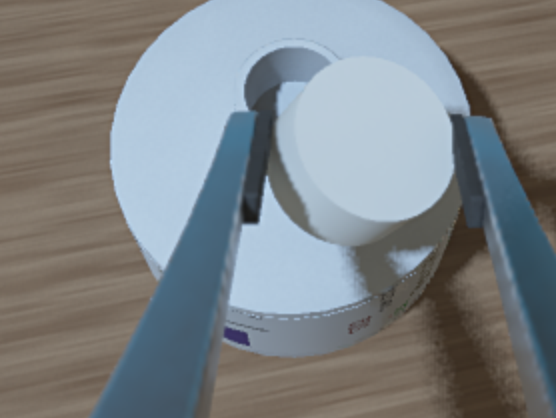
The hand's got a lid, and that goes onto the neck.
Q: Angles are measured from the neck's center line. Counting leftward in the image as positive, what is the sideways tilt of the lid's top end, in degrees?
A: -20°
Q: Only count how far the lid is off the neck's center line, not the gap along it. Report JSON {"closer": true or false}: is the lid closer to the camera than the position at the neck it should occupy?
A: {"closer": true}
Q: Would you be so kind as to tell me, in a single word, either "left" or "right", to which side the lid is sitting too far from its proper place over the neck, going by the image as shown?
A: right
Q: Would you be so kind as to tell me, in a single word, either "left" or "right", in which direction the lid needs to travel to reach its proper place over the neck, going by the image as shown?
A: left
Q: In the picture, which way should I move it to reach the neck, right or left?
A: left
